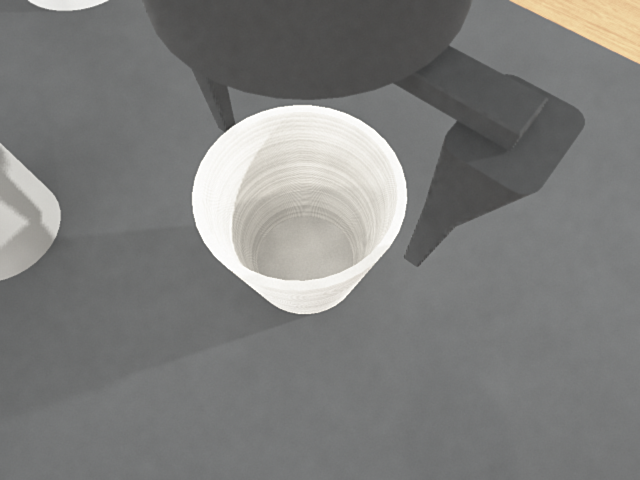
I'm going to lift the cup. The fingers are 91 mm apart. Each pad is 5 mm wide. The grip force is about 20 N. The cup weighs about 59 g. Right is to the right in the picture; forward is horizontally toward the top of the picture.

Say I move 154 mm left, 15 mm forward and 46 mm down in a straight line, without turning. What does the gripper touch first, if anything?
The cup
